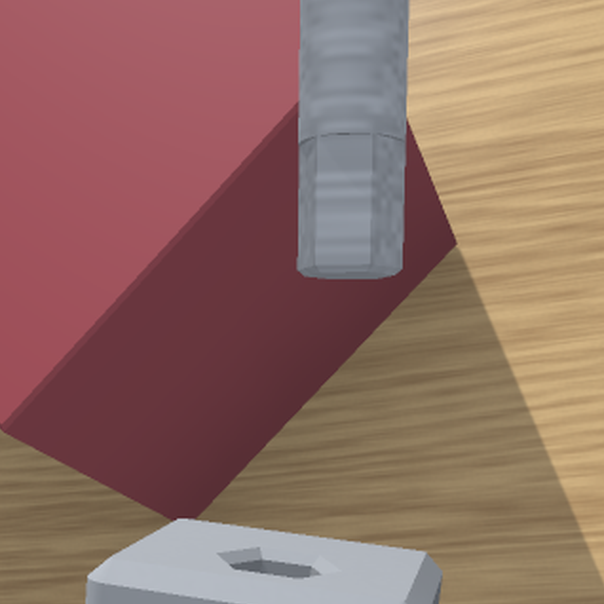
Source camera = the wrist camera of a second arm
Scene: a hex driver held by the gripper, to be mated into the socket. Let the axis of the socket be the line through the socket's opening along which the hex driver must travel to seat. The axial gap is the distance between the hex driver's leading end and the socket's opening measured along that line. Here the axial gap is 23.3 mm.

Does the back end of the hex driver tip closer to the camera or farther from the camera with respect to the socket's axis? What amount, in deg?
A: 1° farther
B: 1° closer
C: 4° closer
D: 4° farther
D

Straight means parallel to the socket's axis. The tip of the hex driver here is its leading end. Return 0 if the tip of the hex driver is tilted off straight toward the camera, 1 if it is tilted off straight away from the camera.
0
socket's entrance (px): [278, 562]
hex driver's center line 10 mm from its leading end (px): [351, 144]
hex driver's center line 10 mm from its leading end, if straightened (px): [363, 143]
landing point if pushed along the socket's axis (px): [319, 563]
